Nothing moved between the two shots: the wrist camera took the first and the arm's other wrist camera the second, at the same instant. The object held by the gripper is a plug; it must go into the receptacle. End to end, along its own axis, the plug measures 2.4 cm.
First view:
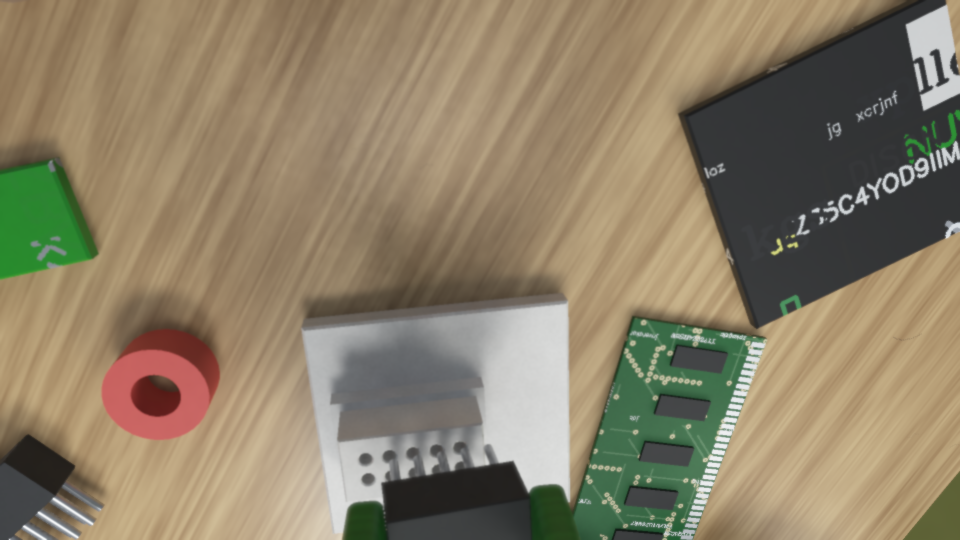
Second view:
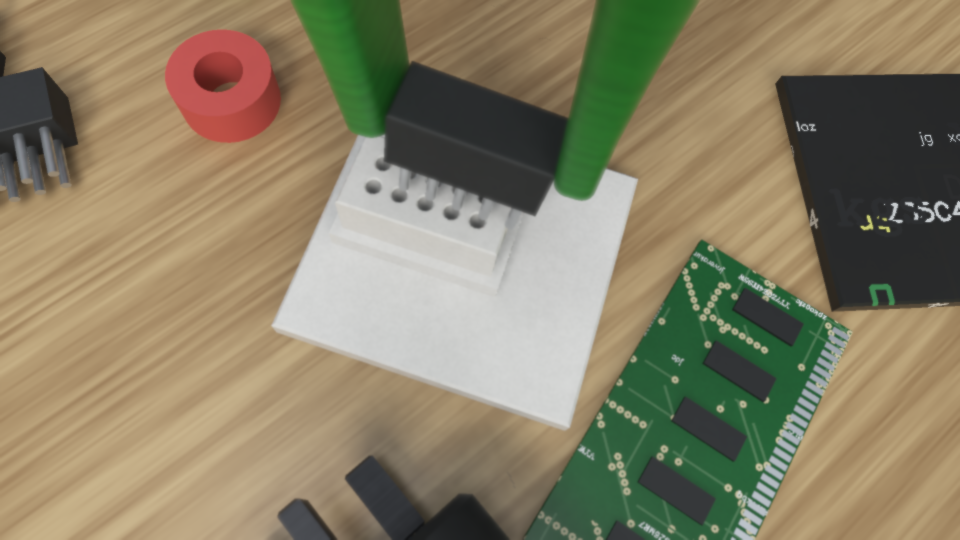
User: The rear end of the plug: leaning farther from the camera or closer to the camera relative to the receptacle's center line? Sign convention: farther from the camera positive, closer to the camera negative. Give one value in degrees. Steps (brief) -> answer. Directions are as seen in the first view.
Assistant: If it were straight, the plug would be seen about 35° from end-on
It's seen about 32° from end-on
Its rear end leans 35 - 32 = 3° closer to the camera, so its leading end points farther from the camera
So: -3
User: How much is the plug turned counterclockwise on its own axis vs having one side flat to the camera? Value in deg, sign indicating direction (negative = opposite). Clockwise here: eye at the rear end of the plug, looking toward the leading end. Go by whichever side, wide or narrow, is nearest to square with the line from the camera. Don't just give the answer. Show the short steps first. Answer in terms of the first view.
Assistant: Across its leading end, its midline runs from (390, 474) to (492, 457)
Square to the camera, that would run from (391, 481) to (491, 450)
So it's rolled about 9° clockwise
So: -9
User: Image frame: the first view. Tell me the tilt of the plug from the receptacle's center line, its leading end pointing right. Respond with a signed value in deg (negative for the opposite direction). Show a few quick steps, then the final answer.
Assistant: Leading end at (442, 466)
20 mm back along its center line: (457, 522)
If it were straight, that would be at (451, 529)
The difference has a component of 7.1 px right
At about 5.38 px/mm, that's 7.1 / 5.38 = 1.3 mm
Its rear end leans asin(1.3 / 20) = 4° that way, so its leading end points left
So: -4
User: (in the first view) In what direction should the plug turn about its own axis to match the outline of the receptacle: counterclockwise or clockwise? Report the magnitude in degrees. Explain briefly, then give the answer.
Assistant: Across its leading end, its midline runs from (390, 474) to (492, 457)
Matched to the receptacle, that would run from (390, 474) to (492, 457)
So it's rolled about 0°
So: 0°
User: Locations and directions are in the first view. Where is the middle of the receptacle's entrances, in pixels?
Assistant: (414, 463)
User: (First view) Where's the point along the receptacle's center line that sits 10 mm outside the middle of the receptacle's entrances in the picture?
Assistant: (416, 492)
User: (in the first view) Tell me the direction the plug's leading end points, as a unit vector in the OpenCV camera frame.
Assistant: [-0.20, -0.26, 0.95]
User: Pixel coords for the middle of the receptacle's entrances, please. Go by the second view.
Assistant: (430, 191)
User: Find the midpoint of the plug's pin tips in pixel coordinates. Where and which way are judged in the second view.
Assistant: (461, 193)
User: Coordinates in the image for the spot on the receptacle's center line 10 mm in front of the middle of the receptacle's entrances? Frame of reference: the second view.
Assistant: (430, 165)
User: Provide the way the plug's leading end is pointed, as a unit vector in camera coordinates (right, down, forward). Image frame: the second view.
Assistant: [-0.15, 0.38, 0.91]
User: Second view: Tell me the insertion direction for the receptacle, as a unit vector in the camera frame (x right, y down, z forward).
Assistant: [-0.07, 0.34, 0.94]
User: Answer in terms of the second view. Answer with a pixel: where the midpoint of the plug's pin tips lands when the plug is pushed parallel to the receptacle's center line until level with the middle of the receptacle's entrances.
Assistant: (460, 200)
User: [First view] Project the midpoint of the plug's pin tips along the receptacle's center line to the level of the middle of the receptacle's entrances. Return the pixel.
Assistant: (441, 459)
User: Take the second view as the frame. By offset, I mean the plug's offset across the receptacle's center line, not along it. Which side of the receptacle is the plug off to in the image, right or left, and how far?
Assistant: Right, 5.8 mm
